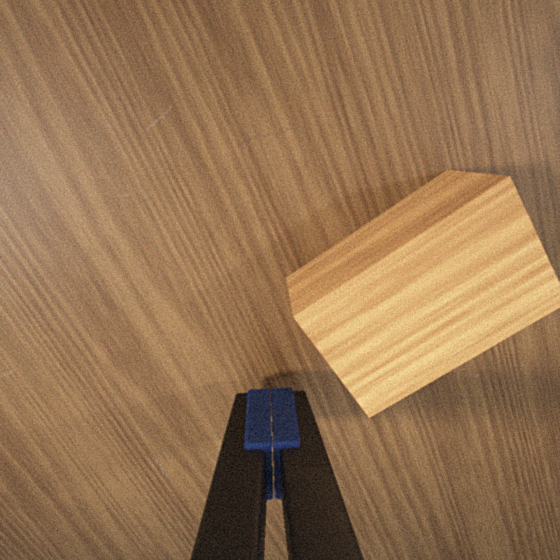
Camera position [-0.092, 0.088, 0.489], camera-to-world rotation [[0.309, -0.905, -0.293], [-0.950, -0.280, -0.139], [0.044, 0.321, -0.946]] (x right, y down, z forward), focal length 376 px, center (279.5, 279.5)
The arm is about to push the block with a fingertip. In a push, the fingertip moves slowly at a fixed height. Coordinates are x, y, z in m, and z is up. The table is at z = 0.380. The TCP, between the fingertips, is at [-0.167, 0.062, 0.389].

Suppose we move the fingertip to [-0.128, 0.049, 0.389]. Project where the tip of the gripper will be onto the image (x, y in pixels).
[354, 319]

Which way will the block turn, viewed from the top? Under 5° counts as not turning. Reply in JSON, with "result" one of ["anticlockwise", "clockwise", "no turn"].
{"result": "no turn"}

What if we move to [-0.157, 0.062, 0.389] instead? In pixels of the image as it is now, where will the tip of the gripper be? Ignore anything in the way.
[280, 387]

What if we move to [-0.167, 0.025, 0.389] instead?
[378, 438]

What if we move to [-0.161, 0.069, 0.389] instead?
[254, 393]
